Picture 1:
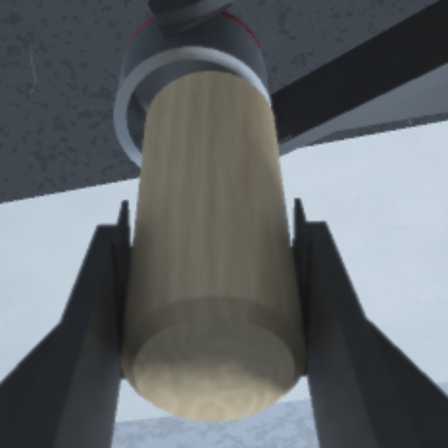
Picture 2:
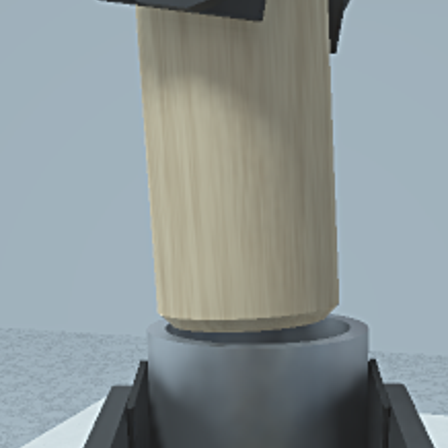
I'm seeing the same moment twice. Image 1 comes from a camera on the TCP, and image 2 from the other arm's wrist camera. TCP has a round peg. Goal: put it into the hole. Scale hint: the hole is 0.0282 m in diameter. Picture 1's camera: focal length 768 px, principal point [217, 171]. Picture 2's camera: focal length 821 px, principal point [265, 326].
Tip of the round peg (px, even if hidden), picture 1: [209, 122]
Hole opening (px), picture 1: [192, 120]
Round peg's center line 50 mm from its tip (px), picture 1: [212, 295]
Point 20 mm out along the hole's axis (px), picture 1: [191, 172]
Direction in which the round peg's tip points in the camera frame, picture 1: [-0.02, -0.59, 0.80]
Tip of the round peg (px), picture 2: [249, 319]
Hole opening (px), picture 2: [258, 326]
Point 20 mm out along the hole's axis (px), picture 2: [257, 192]
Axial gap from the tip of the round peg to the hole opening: 1.6 mm
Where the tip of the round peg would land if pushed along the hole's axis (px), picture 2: [249, 330]
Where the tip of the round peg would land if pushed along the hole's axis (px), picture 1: [209, 118]
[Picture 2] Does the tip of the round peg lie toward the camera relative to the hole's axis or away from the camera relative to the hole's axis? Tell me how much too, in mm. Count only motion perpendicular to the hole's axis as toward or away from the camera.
Toward, 3.4 mm
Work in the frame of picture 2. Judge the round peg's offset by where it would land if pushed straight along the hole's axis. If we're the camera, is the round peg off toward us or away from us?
toward us
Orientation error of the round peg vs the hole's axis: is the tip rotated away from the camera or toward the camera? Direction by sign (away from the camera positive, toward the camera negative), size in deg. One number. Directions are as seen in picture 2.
-1
